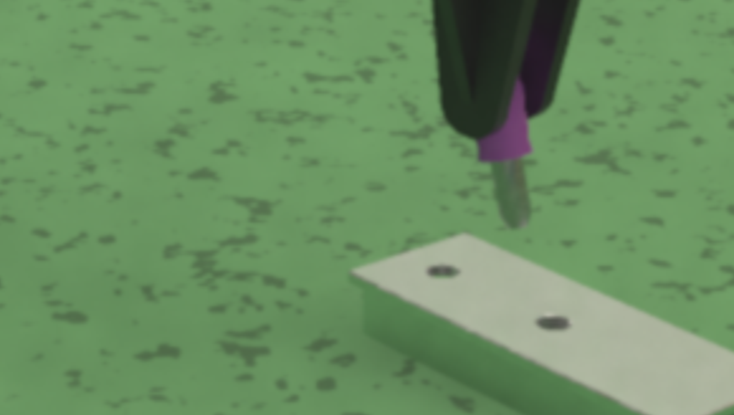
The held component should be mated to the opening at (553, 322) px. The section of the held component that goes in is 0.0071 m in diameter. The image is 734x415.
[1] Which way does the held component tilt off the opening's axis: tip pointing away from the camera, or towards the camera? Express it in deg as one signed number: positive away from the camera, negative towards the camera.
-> -11
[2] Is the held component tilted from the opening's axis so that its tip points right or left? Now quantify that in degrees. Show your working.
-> Tip at [518, 227]
20 mm back along its center line: [501, 135]
If it were straight, that would be at [521, 138]
The difference has a component of 20.2 px left
At about 4.74 px/mm, that's 20.2 / 4.74 = 4.3 mm
Its back end leans asin(4.3 / 20) = 12° that way, so its tip points right
Answer: Right, 12°
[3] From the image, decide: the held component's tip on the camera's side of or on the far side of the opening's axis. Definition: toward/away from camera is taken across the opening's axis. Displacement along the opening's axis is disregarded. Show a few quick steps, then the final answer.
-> Tip at [518, 227], opening at [553, 322]
Gap along the axis ≈ 26.6 mm
Pushed straight in, it lands at [513, 340]
Its miss has a component of 18.9 px towards the camera
Scale that way ≈ 1.89 px/mm
Offset = 18.9 / 1.89 = 10.0 mm
Answer: Camera's side
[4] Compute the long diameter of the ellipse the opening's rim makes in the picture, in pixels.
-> 36 px
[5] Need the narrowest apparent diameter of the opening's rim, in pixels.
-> 15 px
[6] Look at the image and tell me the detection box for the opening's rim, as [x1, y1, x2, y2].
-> [535, 315, 571, 330]
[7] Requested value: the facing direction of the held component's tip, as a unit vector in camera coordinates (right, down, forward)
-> [0.18, 0.94, 0.28]
